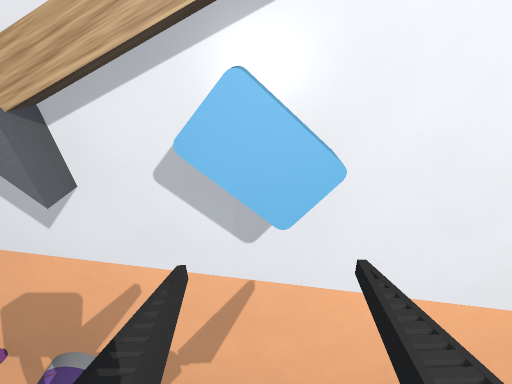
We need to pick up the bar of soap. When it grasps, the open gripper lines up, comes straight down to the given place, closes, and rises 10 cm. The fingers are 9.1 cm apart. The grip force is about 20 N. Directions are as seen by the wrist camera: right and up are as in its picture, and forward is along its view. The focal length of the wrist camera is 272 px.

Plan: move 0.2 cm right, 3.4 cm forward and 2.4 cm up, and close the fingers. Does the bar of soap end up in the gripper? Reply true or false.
false
